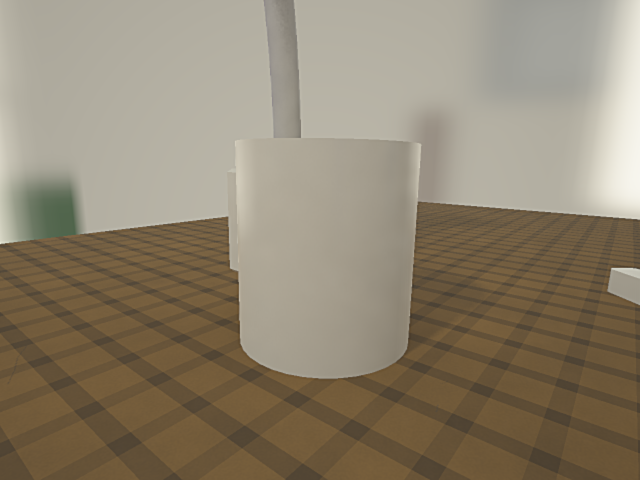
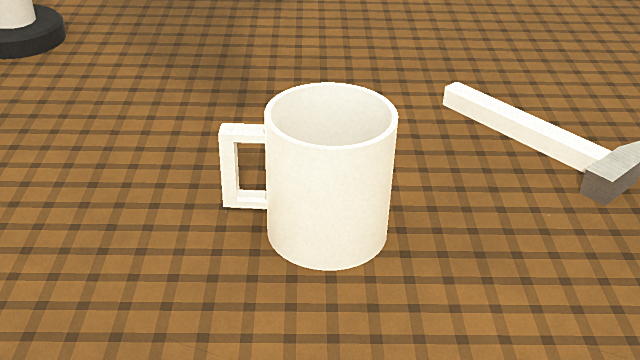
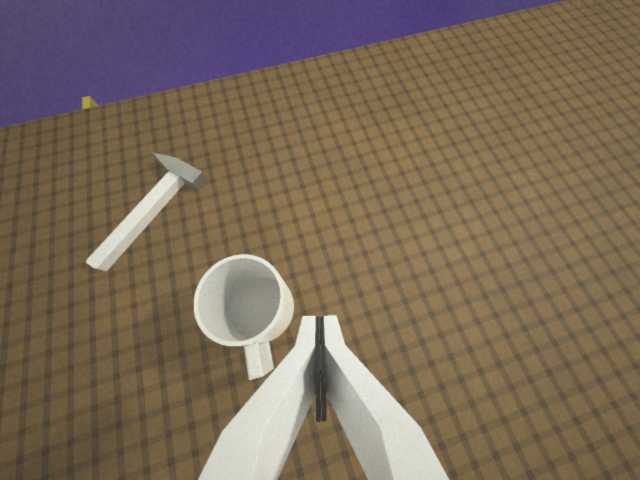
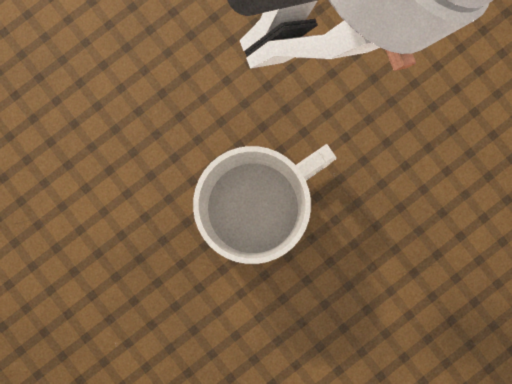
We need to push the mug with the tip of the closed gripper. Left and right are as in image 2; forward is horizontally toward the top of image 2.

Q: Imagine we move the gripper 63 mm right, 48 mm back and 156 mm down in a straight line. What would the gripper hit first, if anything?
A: Nothing
